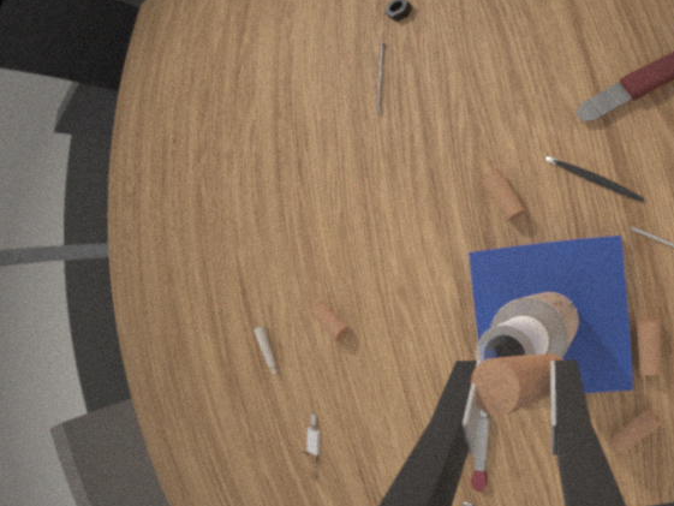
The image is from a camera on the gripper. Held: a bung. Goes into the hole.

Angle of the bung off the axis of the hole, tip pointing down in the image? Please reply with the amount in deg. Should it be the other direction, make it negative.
+6
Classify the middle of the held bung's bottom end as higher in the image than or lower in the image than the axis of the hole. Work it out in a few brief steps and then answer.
Tip at (550, 373), hole at (504, 356)
Gap along the axis ≈ 3.7 mm
Pushed straight in, it lands at (552, 370)
Its miss has a component of 13.0 px down in the image
Scale that way ≈ 2.87 px/mm
Offset = 13.0 / 2.87 = 4.5 mm
So: Lower
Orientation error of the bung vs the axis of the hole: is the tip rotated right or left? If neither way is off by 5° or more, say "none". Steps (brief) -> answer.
Tip at (550, 373)
30 mm back along its center line: (501, 385)
If it were straight, that would be at (535, 399)
The difference has a component of 35.2 px left
At about 3.75 px/mm, that's 35.2 / 3.75 = 9.4 mm
Its tail end leans asin(9.4 / 30) = 18° that way, so its tip points right
So: Right
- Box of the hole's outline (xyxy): [483, 334, 525, 377]
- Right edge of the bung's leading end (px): (568, 374)
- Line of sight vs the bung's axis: 27°
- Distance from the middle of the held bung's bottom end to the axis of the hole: 17.2 mm
